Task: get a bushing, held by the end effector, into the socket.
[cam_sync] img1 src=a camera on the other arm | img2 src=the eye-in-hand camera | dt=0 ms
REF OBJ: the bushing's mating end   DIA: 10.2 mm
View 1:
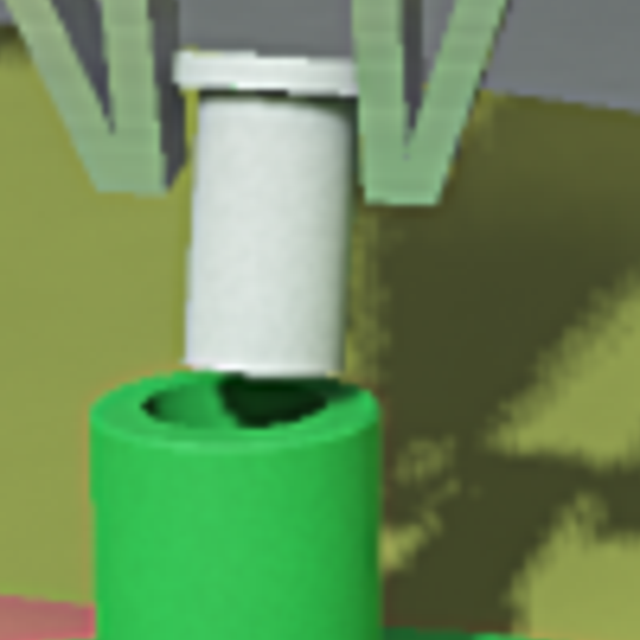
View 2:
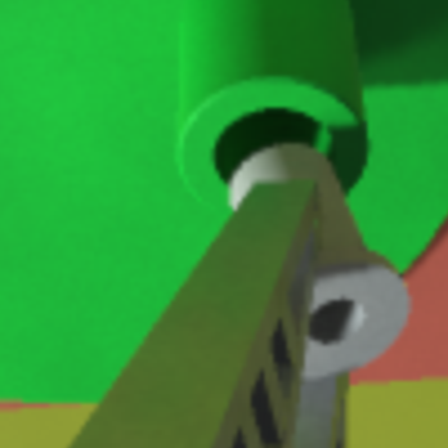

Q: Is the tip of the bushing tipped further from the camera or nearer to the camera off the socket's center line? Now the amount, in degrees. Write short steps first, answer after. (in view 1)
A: If it were straight, the bushing would be seen about 75° from end-on
It's seen about 86° from end-on
Its rear end leans 86 - 75 = 11° further from the camera, so its tip points nearer to the camera
Final answer: 11 degrees nearer
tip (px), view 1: (264,367)
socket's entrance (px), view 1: (234,404)
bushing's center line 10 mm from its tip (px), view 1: (273,209)
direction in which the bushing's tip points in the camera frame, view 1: [-0.06, 0.99, 0.08]
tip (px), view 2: (282,185)
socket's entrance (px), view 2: (274,155)
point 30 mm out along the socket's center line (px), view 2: (287,382)
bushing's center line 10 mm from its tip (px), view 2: (308,252)
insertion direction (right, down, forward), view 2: [-0.19, -0.57, 0.80]
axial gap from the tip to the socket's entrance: 2.4 mm
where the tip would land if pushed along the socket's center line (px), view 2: (281,169)
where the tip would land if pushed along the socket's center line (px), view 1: (264,404)
